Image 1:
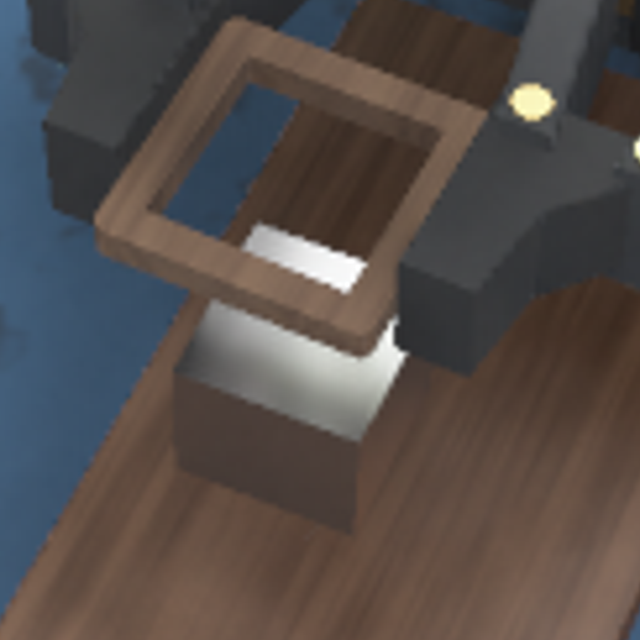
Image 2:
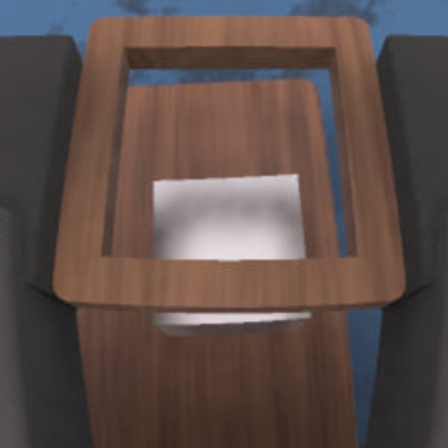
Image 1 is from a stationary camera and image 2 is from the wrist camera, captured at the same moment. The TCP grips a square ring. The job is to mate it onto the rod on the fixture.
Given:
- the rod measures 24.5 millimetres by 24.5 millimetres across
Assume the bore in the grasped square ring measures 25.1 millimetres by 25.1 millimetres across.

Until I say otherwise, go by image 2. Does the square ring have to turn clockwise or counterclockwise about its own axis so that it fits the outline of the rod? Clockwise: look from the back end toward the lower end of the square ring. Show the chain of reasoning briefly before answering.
Across its lower end, its midline runs from (81, 160) to (377, 160)
Matched to the rod, that would run from (80, 166) to (376, 154)
So it's rolled about 3° clockwise
Answer: Counterclockwise
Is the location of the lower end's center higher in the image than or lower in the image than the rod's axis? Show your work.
Lower end at (229, 161), rod at (228, 248)
Gap along the axis ≈ 29.3 mm
Pushed straight on, it lands at (232, 232)
Its miss has a component of 15.5 px toward the top of the picture
Scale that way ≈ 5.89 px/mm
Offset = 15.5 / 5.89 = 2.6 mm
Answer: Higher
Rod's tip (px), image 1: (307, 330)
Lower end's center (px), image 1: (296, 196)
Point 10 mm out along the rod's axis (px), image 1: (308, 281)
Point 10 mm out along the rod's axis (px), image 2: (227, 231)
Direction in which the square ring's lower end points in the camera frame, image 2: [0.00, 0.53, 0.85]
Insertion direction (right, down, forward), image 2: [0.02, 0.52, 0.86]
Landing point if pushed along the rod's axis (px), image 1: (292, 344)
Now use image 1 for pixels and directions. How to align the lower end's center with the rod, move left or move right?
Right
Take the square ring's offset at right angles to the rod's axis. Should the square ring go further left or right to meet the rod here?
right
